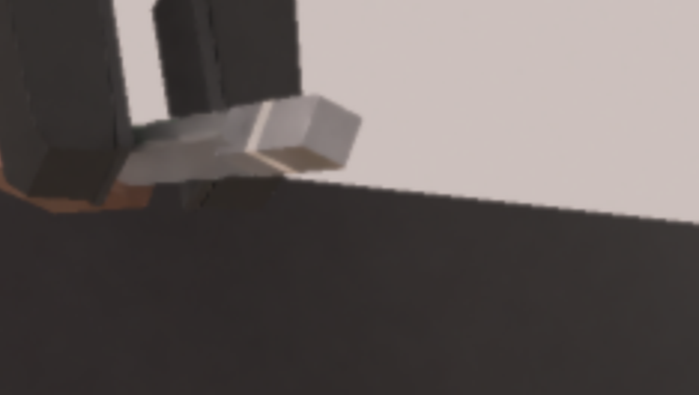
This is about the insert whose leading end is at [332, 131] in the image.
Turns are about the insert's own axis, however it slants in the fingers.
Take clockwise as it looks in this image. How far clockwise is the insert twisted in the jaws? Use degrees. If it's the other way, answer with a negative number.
+20

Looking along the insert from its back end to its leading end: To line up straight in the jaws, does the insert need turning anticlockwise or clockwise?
clockwise

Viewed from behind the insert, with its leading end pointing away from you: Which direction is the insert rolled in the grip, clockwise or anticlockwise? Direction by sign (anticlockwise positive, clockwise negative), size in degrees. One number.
+20

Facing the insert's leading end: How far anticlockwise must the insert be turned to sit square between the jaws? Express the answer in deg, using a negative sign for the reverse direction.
+20
